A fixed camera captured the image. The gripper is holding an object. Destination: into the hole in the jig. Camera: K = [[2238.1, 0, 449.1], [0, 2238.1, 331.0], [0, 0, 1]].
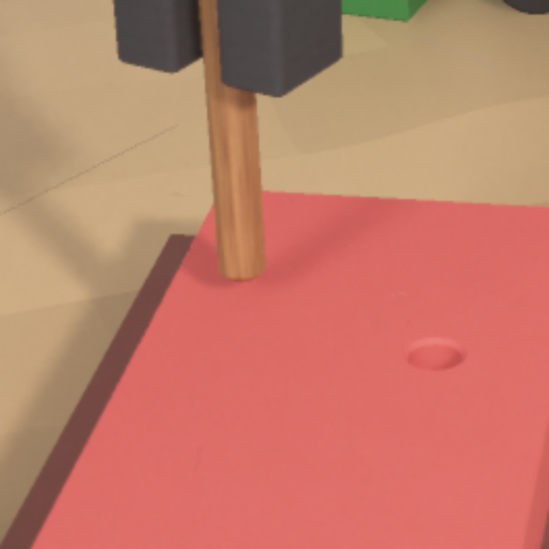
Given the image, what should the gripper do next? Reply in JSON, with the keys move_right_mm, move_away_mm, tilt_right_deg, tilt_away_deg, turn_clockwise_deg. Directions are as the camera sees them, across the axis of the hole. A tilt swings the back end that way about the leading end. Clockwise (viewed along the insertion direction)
{"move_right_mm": 27.4, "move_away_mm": -18.6, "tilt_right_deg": 0, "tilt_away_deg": 0, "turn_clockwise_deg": 0}
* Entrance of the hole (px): (435, 353)
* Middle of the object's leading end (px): (242, 274)
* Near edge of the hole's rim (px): (436, 367)
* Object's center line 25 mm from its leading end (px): (232, 121)
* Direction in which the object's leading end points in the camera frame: [0.01, 0.87, 0.50]
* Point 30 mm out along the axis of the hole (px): (431, 164)
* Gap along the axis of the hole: 4.1 mm
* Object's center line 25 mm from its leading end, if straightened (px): (232, 121)
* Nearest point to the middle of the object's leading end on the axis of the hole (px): (434, 329)
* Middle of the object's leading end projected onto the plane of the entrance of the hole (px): (244, 298)
